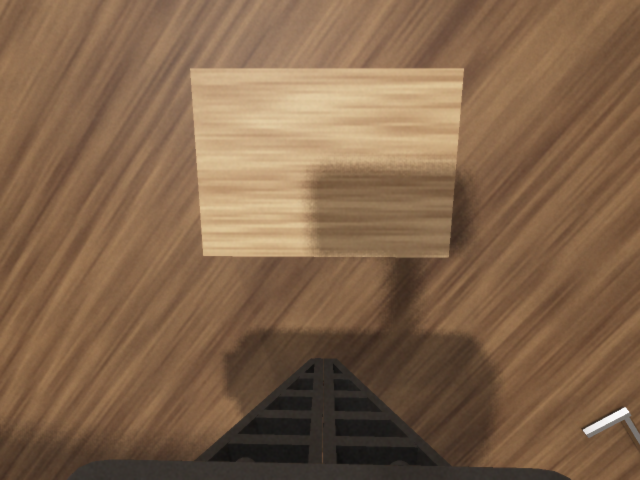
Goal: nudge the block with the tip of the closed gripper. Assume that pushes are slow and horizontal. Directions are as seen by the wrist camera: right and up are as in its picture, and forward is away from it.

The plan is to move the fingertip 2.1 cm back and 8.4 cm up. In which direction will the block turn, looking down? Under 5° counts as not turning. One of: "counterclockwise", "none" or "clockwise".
none

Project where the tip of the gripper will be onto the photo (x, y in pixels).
[324, 140]

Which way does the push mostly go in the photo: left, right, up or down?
up

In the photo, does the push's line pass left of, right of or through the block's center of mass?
Through it
